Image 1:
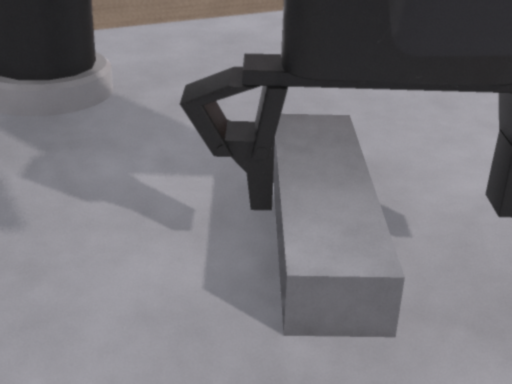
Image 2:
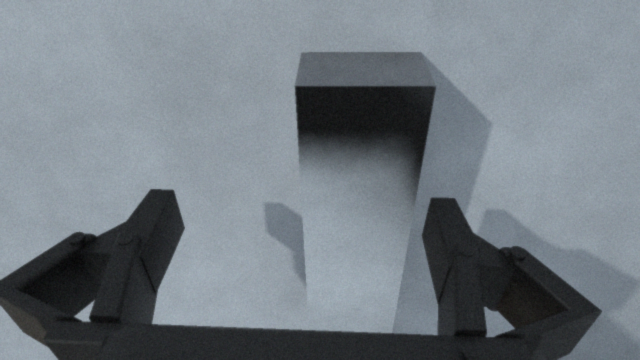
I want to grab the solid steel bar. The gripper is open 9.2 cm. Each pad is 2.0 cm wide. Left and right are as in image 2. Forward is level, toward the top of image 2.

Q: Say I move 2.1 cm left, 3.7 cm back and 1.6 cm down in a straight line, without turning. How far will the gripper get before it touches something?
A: About 0.9 cm
